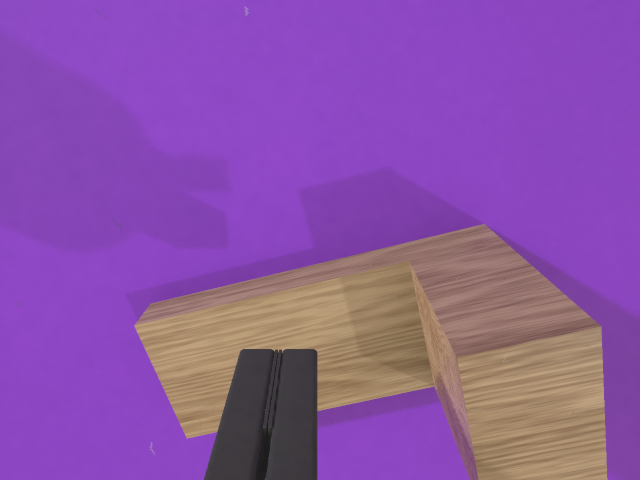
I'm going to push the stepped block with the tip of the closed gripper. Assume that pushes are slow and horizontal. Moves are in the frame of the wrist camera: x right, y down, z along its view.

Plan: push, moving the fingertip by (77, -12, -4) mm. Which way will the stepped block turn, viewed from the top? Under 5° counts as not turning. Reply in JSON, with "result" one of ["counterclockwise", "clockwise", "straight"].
{"result": "clockwise"}

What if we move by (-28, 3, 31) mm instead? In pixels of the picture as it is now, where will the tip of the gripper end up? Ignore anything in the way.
(204, 353)

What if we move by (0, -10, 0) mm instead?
(279, 335)
